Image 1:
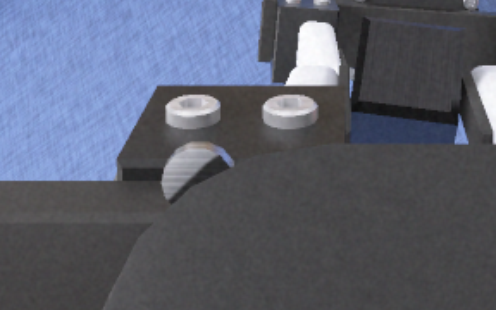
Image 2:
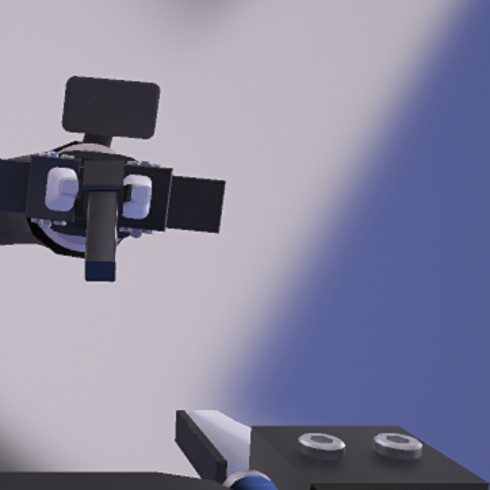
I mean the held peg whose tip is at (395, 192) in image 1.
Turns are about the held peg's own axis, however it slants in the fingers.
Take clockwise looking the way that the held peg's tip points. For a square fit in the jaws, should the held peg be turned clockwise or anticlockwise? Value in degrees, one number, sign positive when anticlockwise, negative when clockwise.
8.0

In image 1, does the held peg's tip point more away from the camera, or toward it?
Away

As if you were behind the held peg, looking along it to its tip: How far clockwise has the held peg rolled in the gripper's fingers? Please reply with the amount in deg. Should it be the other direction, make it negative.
8.0

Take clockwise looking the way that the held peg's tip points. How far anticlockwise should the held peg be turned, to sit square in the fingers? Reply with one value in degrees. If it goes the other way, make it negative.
8.0
